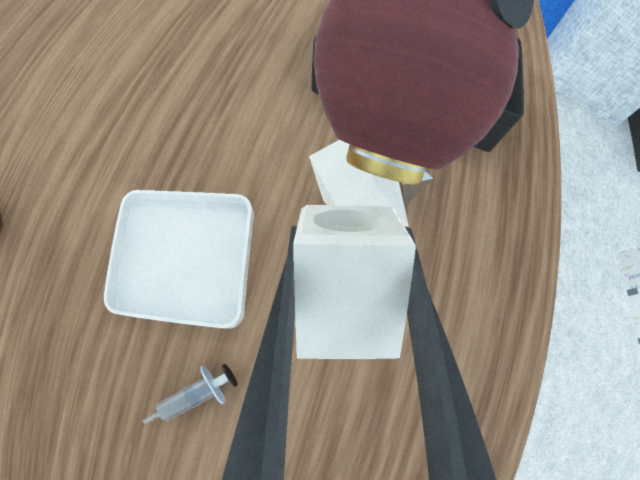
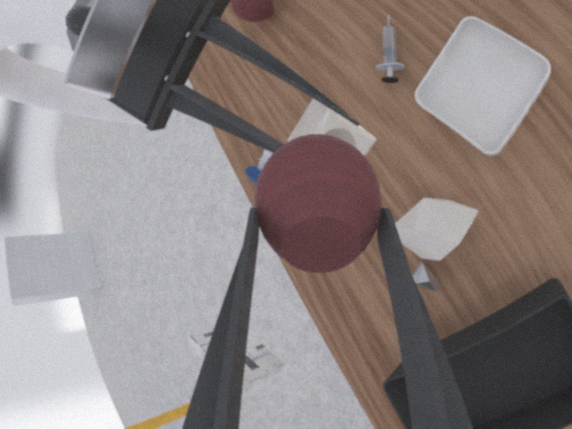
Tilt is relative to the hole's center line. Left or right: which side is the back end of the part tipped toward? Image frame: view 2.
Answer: Left

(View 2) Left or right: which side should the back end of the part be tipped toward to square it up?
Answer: Right

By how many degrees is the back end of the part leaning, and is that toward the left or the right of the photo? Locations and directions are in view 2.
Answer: 8°, toward the left.

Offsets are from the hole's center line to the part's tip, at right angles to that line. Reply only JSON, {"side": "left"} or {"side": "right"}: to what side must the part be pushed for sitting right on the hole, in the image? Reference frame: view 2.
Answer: {"side": "right"}

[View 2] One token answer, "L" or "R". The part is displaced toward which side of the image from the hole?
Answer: L

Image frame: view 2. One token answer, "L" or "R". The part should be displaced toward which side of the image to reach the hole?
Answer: R

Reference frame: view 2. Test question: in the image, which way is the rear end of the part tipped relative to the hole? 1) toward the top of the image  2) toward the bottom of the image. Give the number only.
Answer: 2

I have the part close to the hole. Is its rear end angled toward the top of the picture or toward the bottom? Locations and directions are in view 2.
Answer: Bottom

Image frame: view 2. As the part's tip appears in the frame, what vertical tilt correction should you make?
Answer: Tip tilted down
